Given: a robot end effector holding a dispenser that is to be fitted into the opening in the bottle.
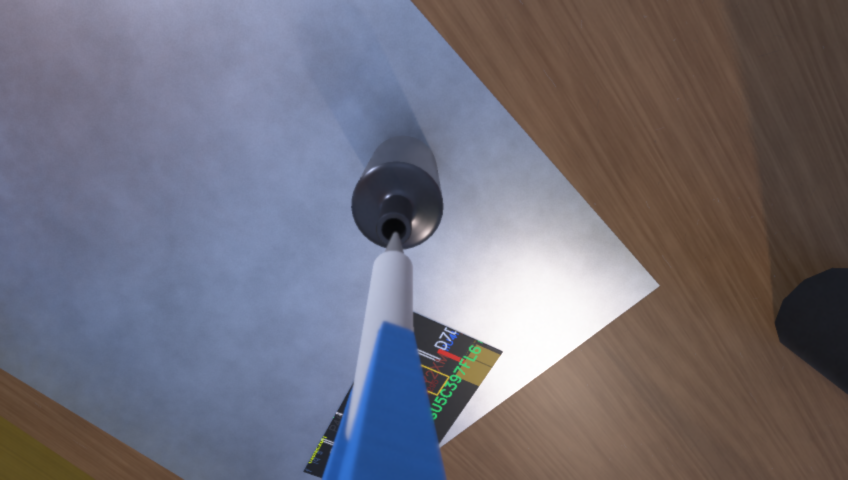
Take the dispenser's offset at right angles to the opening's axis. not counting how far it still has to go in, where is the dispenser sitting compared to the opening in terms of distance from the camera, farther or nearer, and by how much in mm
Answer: nearer, 1.3 mm

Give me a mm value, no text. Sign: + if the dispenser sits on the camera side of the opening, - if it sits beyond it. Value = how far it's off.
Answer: 1.3

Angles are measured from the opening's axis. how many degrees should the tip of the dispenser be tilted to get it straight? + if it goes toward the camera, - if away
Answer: -4°

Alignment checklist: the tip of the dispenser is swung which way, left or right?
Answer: left

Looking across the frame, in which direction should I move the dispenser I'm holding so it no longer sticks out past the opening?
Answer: To the left.

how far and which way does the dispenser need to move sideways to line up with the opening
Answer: 1.1 mm left

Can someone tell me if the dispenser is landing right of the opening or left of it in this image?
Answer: It's landing right of it.
